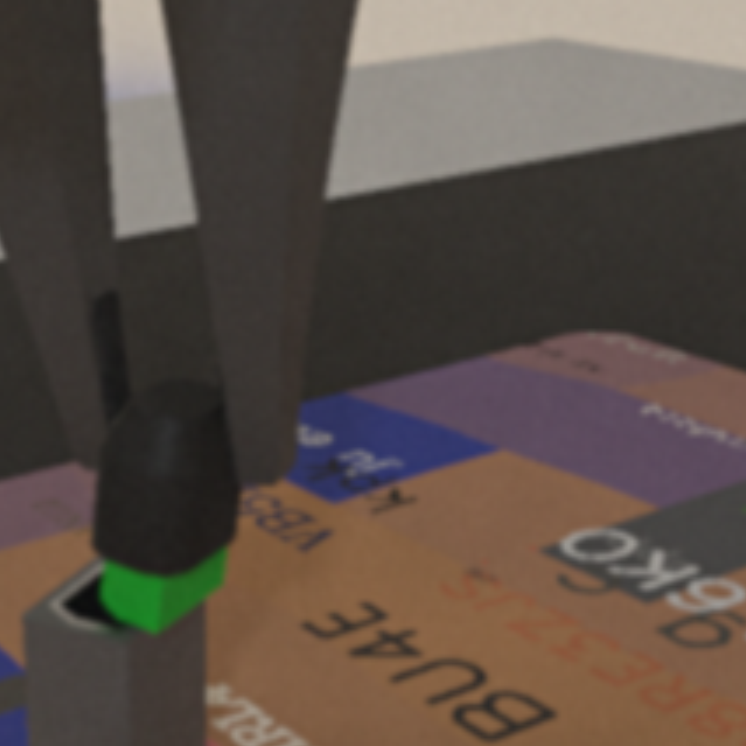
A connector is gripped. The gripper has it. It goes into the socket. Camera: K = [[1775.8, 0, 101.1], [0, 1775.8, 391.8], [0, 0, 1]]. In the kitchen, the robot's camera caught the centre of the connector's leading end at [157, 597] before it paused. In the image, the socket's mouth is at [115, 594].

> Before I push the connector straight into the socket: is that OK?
Not yet. Tilt the connector's upper end 7° left and 3° farther from the camera, pivoting on its tip. Twist it 4° counterclockwise, as seen from its upper end. Move the connector 6 mm left and 3 mm farther from the camera. Then push it straight in.
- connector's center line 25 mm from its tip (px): [177, 421]
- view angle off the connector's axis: 61°
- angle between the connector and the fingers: 13°
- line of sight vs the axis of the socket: 63°
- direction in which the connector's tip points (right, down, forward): [-0.09, 0.92, 0.39]
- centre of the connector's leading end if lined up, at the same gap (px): [115, 587]
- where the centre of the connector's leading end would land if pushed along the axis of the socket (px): [158, 603]
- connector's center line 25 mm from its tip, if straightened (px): [153, 417]
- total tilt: 7°
